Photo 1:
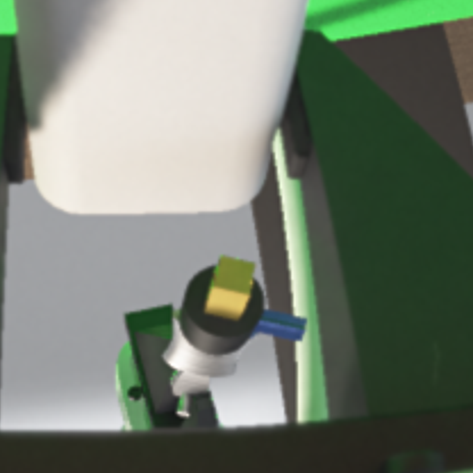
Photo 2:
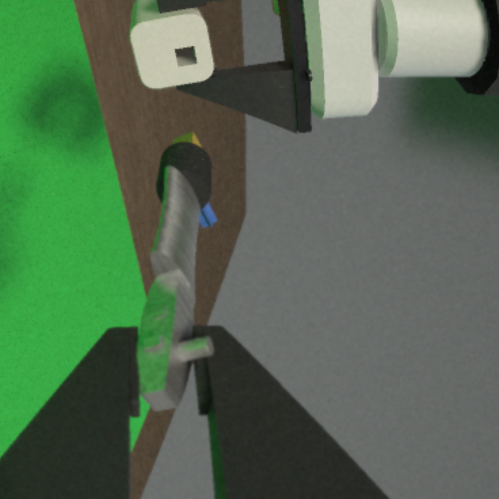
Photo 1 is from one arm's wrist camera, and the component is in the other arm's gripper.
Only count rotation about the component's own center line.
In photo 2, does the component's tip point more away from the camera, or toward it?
Away

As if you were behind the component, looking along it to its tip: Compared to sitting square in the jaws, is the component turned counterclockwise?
Yes
